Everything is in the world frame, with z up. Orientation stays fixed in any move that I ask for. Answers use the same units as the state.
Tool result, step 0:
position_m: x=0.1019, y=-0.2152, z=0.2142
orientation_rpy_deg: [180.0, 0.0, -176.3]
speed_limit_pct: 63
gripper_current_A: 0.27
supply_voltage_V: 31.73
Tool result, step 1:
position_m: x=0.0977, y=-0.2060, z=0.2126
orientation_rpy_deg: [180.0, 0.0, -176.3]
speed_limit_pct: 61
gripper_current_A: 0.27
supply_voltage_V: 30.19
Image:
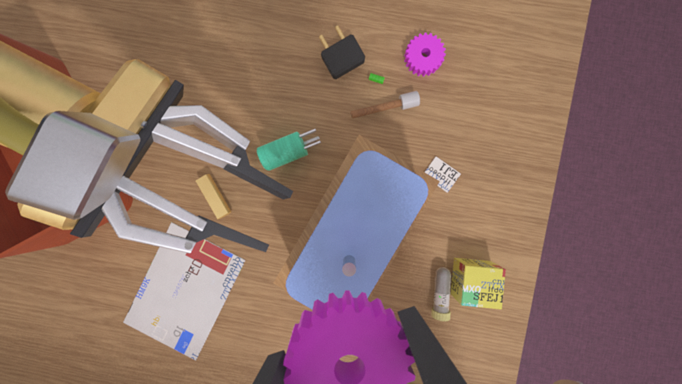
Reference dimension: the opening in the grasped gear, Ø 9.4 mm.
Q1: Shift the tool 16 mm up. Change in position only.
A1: x=0.0000, y=0.0000, z=0.0160
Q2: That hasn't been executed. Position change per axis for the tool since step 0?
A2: x=-0.0042, y=0.0092, z=-0.0016
